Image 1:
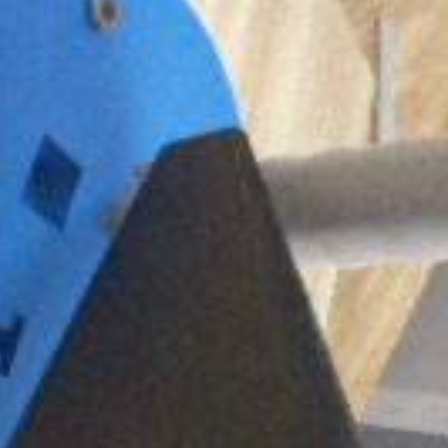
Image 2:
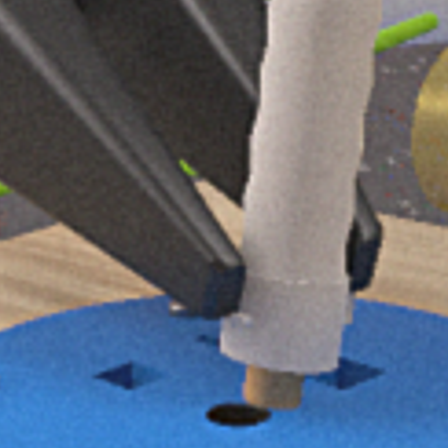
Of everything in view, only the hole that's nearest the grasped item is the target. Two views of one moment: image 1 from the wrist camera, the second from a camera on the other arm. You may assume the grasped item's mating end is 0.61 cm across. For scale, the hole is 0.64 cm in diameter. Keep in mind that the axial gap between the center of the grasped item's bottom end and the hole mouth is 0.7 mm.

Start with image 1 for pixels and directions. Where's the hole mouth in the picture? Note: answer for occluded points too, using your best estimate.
[130, 251]

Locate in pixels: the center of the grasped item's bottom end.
[122, 227]

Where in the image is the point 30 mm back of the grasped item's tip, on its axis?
[362, 205]

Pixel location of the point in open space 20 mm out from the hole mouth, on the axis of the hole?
[289, 265]

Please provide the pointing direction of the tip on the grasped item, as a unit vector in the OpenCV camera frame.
[-0.81, 0.09, 0.58]

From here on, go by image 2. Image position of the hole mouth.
[238, 414]

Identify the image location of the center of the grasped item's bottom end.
[271, 401]

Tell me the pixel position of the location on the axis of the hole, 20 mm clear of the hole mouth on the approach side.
[230, 238]

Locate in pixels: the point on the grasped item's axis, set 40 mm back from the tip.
[321, 37]

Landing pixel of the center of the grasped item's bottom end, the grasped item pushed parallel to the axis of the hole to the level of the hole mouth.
[272, 407]

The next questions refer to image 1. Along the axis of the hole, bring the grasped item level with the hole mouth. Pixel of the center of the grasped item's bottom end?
[117, 226]

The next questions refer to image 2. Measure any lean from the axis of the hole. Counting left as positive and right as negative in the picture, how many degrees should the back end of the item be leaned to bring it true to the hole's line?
9°

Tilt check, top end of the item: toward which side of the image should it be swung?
Left

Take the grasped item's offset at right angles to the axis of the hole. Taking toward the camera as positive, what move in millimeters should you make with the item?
2 mm

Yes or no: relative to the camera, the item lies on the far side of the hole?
Yes

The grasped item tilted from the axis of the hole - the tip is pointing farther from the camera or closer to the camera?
Closer

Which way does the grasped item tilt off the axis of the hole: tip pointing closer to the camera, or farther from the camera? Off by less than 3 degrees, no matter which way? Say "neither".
Closer

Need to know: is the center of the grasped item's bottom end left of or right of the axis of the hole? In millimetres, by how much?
Right, 4 mm

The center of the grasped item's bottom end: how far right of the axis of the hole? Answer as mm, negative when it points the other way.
4

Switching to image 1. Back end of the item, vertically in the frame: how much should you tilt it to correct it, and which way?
6°, down
